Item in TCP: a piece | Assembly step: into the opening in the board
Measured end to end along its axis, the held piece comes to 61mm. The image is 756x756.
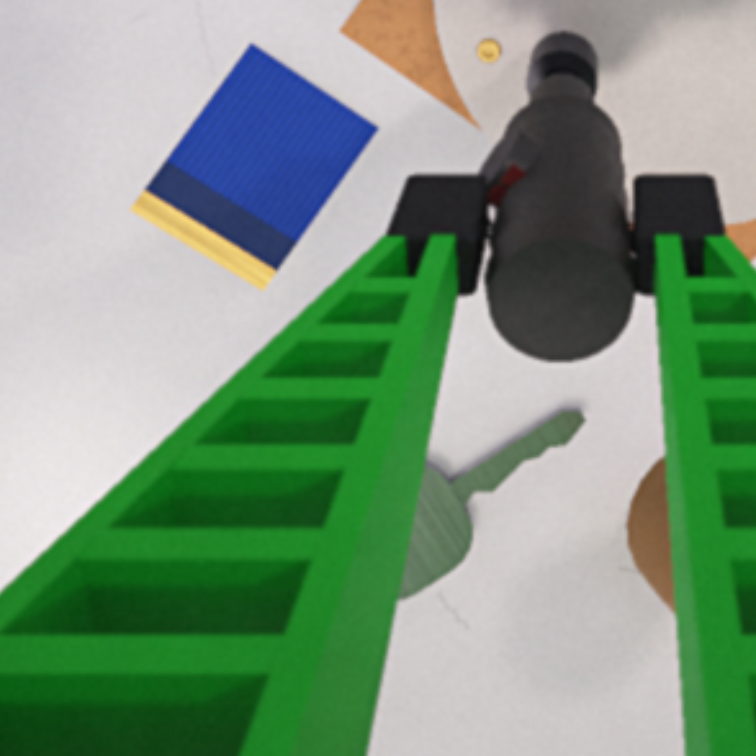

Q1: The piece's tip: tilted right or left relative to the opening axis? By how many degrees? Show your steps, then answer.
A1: Tip at [561, 84]
50 mm back along its center line: [561, 246]
If it were straight, that would be at [545, 247]
The difference has a component of 15.7 px right
At about 8.73 px/mm, that's 15.7 / 8.73 = 1.8 mm
Its tail end leans asin(1.8 / 50) = 2° that way, so its tip points left
Answer: left, 2°
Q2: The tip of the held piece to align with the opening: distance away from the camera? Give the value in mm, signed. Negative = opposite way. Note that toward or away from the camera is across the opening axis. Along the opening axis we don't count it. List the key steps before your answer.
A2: Tip at [561, 84], opening at [561, 84]
Gap along the axis ≈ 0.2 mm
Pushed straight in, it lands at [561, 84]
Its miss has a component of 0.1 px towards the camera
Scale that way ≈ 5.85 px/mm
Offset = 0.1 / 5.85 = 0.0 mm
Answer: 0.0
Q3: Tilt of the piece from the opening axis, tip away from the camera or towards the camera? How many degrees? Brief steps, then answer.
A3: If it were straight, the piece would be seen about 22° from end-on
It's seen about 22° from end-on
Its tail end leans 22 - 22 = 0°
Answer: 0°
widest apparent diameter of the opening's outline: 37 px
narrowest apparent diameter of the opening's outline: 34 px
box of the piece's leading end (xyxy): [546, 70, 577, 99]
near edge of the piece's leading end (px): [563, 70]
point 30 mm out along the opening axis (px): [553, 168]
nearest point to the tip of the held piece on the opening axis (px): [561, 84]
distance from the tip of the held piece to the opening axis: 0.0 mm
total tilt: 2°
